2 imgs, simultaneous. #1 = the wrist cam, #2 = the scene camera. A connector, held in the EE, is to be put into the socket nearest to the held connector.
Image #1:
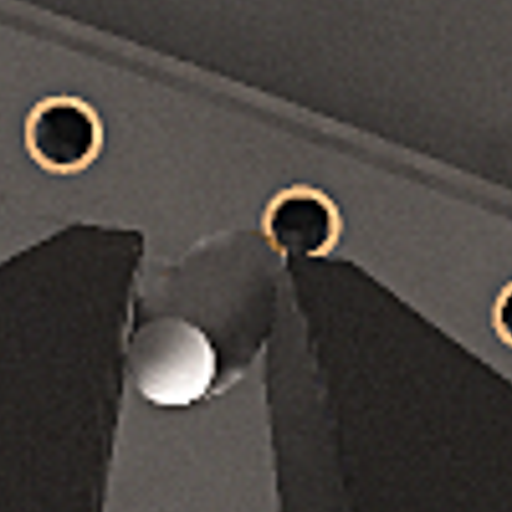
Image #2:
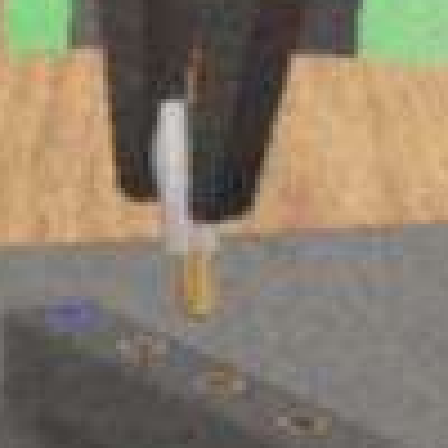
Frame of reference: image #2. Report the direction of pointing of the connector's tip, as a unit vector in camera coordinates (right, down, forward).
[0.08, 0.94, 0.33]

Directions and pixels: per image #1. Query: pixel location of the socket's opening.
[301, 225]

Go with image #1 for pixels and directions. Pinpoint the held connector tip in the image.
[256, 258]

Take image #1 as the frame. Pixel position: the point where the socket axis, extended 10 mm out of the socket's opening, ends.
[304, 247]

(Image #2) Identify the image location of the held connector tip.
[197, 316]

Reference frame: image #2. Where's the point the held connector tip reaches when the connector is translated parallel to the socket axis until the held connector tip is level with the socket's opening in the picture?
[194, 379]

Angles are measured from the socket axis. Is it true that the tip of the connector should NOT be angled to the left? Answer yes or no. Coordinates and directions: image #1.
no

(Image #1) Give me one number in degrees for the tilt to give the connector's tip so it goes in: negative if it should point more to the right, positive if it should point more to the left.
+10°

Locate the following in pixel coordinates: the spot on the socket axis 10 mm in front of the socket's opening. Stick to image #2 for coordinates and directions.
[222, 323]

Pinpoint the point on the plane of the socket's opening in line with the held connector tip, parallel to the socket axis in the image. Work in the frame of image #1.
[256, 234]

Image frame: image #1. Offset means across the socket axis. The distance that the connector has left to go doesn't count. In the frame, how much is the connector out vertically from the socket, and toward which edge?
1 mm, toward the bottom edge

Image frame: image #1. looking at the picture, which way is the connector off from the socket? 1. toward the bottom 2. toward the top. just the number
1

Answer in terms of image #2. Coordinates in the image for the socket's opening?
[219, 383]

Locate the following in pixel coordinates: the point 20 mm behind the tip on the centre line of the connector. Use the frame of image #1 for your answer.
[212, 310]

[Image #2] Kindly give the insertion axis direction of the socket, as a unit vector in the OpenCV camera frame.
[-0.04, 0.90, 0.44]

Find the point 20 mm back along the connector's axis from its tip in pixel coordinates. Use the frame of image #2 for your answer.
[186, 193]
